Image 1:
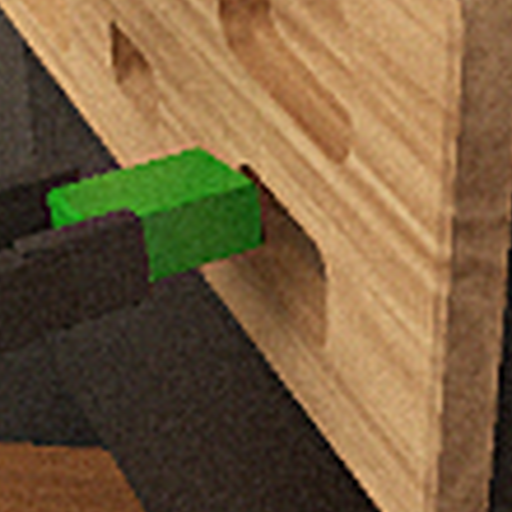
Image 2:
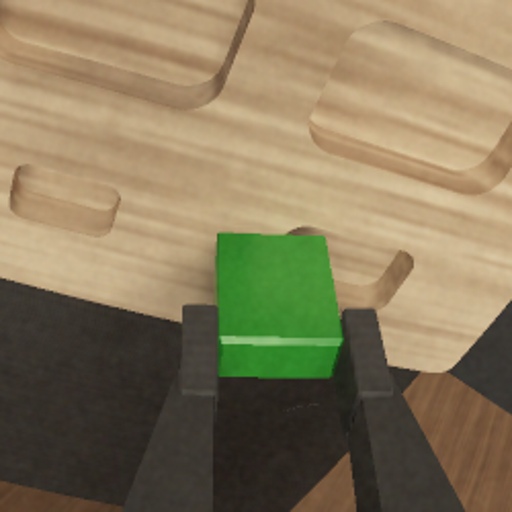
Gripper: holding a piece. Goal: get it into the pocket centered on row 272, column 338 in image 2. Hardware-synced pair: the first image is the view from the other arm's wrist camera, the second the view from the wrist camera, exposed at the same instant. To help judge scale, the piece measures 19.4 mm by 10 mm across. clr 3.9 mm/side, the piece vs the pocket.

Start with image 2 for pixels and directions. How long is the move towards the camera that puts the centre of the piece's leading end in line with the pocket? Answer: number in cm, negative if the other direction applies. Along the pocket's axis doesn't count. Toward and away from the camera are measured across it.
-0.80
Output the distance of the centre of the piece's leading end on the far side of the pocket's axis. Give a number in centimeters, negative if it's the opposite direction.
-0.80
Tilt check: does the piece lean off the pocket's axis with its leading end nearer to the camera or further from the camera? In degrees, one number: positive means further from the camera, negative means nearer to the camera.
-0.2
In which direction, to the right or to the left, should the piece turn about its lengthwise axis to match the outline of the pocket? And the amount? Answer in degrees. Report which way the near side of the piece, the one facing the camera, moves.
15.7° right
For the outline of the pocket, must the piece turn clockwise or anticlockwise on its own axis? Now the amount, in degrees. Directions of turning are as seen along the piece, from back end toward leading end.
15.7° clockwise
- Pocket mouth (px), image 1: (281, 254)
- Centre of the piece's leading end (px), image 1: (234, 193)
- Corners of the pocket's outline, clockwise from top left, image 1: (237, 152), (327, 257), (326, 360), (240, 251)
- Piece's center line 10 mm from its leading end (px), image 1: (171, 212)
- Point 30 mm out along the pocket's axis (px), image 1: (82, 317)
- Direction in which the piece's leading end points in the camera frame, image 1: [0.91, -0.27, 0.32]
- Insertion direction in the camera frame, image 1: [0.91, -0.27, 0.31]
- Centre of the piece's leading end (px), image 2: (269, 251)
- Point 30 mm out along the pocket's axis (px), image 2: (361, 404)
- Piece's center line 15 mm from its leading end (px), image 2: (274, 313)
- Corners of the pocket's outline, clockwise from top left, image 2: (291, 221), (422, 255), (379, 316), (255, 288)
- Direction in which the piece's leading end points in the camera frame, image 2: [0.00, -0.61, 0.79]
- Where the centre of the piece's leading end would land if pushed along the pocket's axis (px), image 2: (268, 251)
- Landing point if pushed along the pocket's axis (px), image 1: (235, 193)
